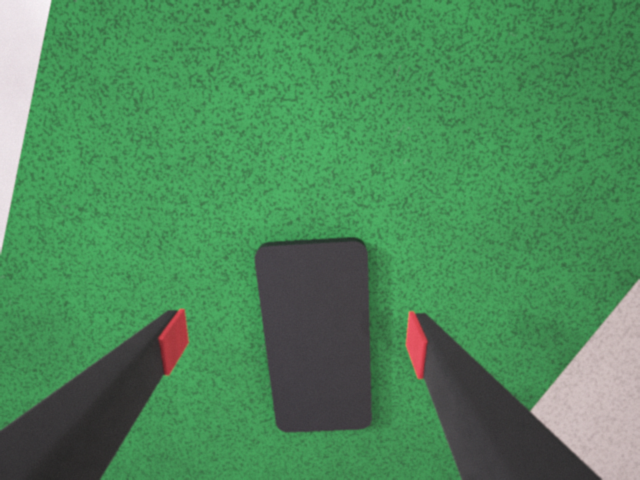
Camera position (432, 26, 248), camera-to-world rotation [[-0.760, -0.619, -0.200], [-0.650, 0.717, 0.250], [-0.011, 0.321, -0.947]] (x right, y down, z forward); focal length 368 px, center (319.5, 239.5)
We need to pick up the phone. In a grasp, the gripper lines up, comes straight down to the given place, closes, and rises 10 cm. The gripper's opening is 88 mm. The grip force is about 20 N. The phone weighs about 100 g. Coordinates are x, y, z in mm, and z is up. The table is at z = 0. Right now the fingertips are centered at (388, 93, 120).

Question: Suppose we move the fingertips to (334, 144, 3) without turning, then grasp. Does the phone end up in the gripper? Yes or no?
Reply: Yes

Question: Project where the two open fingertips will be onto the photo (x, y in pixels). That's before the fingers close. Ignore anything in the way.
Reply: (261, 326) and (376, 328)

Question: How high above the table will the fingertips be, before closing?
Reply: 3 mm

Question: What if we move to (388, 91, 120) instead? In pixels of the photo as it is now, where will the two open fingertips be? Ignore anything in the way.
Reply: (190, 321) and (411, 324)

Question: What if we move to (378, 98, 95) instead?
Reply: (216, 316) and (403, 318)

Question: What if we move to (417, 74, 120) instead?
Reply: (149, 245) and (386, 247)

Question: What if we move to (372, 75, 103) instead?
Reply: (253, 297) and (454, 299)

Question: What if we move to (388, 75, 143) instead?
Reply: (195, 325) and (463, 328)

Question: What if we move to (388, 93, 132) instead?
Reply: (176, 342) and (414, 345)

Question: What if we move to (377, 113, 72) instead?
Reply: (214, 312) and (376, 314)
